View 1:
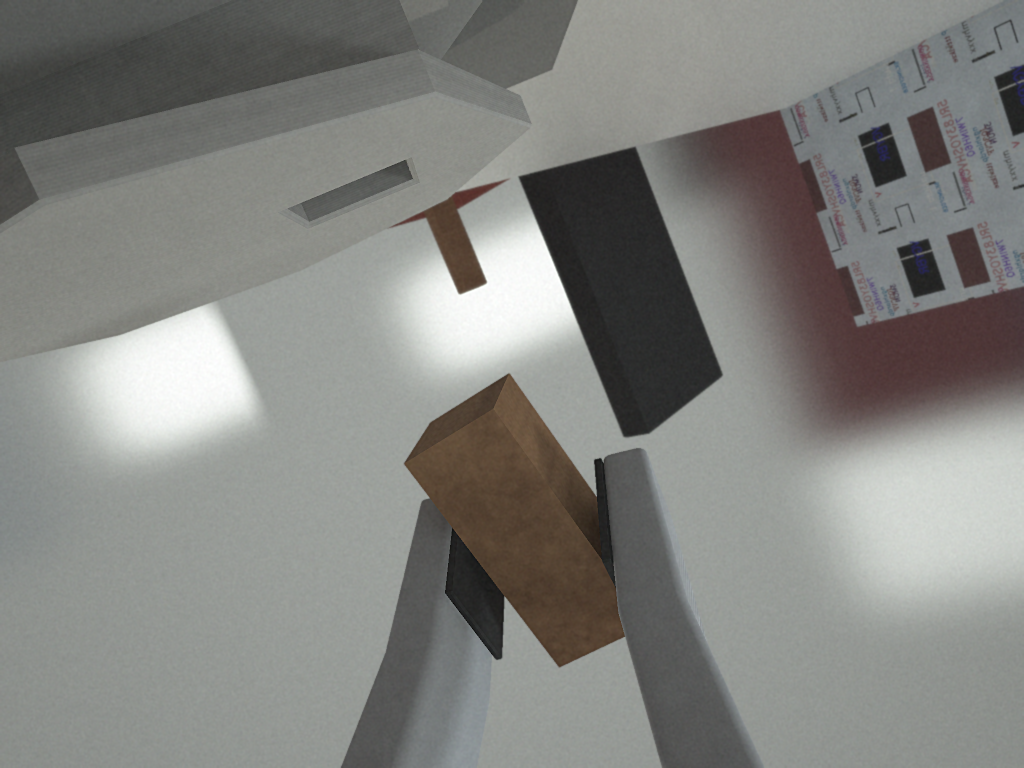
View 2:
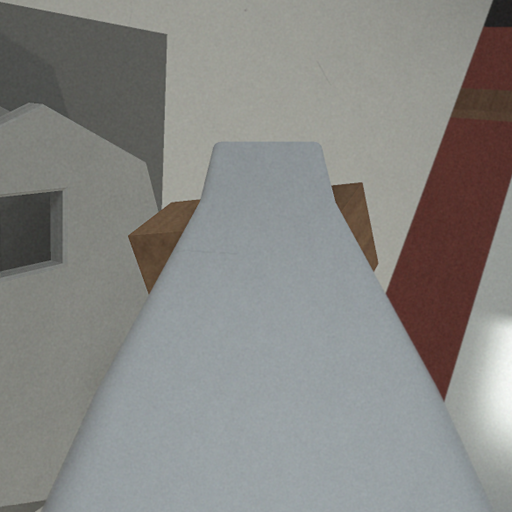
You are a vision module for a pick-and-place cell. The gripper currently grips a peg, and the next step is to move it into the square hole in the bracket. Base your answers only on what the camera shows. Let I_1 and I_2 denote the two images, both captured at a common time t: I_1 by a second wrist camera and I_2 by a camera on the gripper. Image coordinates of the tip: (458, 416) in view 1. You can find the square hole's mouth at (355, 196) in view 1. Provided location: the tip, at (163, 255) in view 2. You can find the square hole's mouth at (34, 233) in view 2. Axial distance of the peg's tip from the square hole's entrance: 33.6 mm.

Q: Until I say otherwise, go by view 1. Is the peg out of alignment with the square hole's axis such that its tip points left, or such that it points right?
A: Left

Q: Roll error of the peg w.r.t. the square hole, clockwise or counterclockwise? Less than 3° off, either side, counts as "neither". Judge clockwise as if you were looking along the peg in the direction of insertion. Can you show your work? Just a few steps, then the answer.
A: Across its tip, its midline runs from (417, 441) to (501, 389)
Matched to the square hole, that would run from (415, 446) to (502, 385)
So it's rolled about 17° counterclockwise
Answer: Counterclockwise

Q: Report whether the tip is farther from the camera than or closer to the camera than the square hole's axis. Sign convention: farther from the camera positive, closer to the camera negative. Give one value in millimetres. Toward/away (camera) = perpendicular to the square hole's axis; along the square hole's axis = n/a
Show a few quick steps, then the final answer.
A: View 1: tip at (458, 416), square hole at (355, 196)
View 2: tip at (163, 255), square hole at (34, 233)
Let g be the gap along the axis, d the offset away from view 1's camera, and s the offset to the right in view 1
s ≈ 1.1 mm
In view 1 it looks 33.2 mm out along the axis: 0.98 g + 0.19 d = 33.2
In view 2 it looks 23.0 mm out along the axis: 0.67 g + 0.72 d - 0.19 s = 23.0
Solving: g = 33.7 mm, d = 0.9 mm
Answer: 0.9

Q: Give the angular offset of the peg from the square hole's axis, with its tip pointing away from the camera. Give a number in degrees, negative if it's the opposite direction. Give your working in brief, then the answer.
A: If it were straight, the peg would be seen about 97° from end-on
It's seen about 101° from end-on
Its tail end leans 101 - 97 = 4° farther from the camera, so its tip points closer to the camera
Answer: -4

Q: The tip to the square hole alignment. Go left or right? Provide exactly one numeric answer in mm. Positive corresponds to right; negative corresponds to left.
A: -1.1

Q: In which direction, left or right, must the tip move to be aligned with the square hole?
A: Left
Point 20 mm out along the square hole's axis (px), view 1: (413, 331)
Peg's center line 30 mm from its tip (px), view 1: (573, 573)
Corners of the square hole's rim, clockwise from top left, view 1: (284, 211), (406, 160), (415, 183), (311, 226)
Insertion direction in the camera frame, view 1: [-0.38, -0.92, -0.12]
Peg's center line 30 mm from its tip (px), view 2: (310, 246)
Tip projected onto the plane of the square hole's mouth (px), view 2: (38, 227)
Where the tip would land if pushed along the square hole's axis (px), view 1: (363, 194)

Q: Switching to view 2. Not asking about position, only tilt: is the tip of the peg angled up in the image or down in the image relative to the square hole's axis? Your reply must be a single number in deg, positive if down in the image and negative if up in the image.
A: 13

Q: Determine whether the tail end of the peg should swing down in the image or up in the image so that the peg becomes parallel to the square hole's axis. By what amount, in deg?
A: Down, 13°
